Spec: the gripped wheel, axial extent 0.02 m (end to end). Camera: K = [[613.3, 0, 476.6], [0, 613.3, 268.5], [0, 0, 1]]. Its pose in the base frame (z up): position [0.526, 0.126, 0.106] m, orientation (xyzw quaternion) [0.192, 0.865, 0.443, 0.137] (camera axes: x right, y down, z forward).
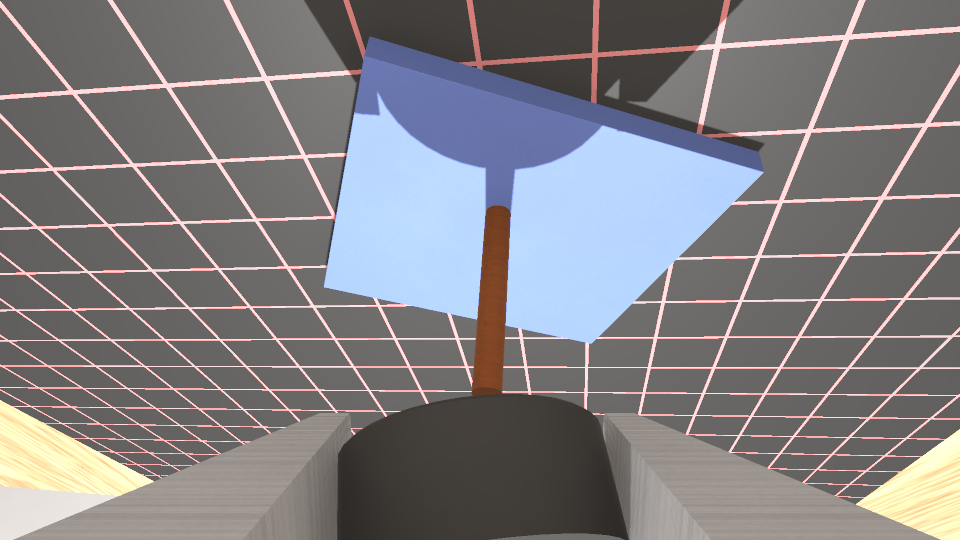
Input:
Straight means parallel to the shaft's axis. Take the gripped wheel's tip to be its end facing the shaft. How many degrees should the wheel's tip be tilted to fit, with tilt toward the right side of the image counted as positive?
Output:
10.8°
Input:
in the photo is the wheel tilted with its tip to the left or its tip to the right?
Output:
left
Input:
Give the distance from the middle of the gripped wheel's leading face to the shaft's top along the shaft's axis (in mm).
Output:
15.7 mm
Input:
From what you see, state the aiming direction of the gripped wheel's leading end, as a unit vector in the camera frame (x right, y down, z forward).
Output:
[-0.12, -0.81, 0.57]
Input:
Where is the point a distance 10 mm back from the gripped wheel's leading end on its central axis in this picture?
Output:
(477, 506)
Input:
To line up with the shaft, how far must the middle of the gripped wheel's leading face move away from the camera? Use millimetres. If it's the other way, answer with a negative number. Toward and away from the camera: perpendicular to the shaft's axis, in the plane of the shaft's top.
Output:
13.3
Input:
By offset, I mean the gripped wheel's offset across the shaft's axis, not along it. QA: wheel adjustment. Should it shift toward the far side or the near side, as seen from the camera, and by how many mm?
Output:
Far side, 13.3 mm
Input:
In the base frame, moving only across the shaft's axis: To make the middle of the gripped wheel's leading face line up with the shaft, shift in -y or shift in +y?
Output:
+y
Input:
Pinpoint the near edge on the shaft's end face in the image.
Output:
(487, 387)
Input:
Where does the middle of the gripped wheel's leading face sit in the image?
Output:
(470, 446)
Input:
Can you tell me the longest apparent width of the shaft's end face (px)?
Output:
31 px
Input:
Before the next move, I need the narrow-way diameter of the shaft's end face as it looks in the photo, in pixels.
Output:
12 px
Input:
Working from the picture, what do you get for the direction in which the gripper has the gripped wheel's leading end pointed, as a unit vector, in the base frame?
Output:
[0.17, -0.09, -0.98]
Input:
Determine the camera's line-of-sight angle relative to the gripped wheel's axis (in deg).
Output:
71.4 degrees
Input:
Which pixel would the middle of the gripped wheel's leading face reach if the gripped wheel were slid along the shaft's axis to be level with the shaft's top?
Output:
(477, 364)
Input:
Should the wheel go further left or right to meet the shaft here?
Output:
right
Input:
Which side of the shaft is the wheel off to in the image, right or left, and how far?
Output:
Left, 2.3 mm
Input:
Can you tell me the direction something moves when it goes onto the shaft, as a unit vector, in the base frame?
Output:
[0.00, 0.00, -1.00]
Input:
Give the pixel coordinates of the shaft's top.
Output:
(486, 393)
